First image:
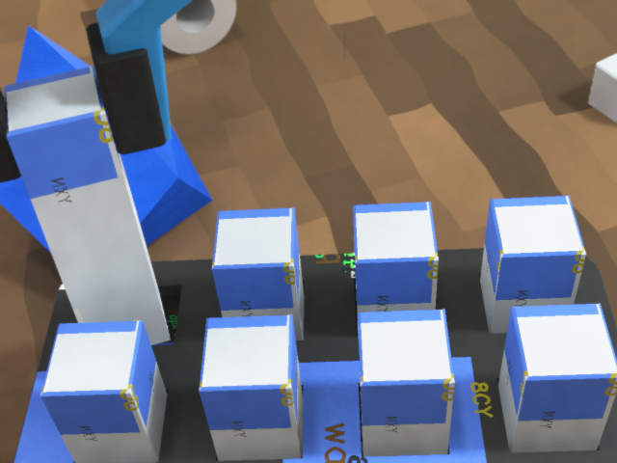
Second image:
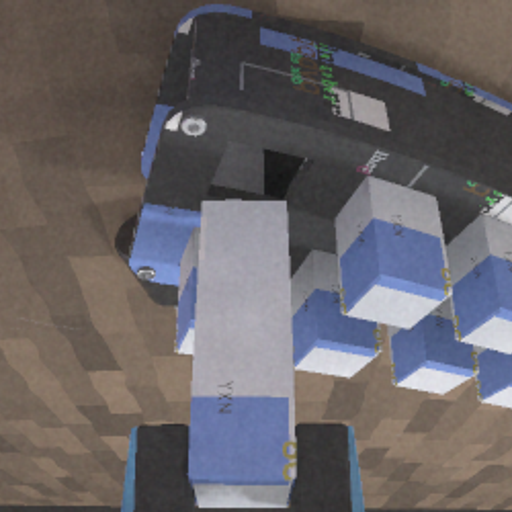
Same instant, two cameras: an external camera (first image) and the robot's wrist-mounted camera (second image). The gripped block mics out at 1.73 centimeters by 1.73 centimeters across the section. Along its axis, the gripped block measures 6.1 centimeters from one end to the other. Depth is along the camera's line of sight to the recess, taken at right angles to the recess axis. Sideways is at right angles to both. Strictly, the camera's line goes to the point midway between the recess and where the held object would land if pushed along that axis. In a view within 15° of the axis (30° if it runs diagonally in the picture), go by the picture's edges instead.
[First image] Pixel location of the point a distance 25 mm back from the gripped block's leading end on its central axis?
[100, 244]

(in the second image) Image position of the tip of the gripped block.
[244, 225]

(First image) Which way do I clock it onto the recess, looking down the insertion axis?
Clockwise

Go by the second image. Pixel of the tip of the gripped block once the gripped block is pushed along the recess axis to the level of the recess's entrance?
[244, 200]

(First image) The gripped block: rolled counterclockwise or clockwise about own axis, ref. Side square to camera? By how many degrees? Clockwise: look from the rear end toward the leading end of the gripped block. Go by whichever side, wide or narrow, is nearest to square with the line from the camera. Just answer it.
5° clockwise

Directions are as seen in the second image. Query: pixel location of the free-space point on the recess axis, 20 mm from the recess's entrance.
[258, 251]

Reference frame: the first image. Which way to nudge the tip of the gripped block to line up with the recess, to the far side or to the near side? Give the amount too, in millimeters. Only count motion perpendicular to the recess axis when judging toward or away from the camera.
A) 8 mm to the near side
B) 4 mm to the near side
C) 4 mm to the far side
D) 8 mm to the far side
D

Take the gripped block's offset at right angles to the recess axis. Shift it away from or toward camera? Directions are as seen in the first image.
Away

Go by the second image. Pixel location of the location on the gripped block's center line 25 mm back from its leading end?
[243, 318]

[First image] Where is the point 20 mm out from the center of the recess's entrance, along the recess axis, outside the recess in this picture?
[122, 260]

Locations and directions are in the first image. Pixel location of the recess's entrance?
[140, 315]

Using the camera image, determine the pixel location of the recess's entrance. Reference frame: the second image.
[258, 177]

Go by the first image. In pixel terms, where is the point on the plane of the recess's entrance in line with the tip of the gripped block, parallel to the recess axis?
[134, 344]

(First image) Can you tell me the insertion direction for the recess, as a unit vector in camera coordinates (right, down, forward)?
[0.07, 0.69, 0.72]

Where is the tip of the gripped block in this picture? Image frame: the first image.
[127, 325]

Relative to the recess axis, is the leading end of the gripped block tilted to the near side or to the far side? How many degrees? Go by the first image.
5° to the near side

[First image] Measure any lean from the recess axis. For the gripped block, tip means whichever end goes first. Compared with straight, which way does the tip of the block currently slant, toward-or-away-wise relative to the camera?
Toward the camera

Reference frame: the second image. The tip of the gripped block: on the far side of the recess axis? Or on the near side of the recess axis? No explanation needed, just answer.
Far side

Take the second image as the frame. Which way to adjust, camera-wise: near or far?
Near.
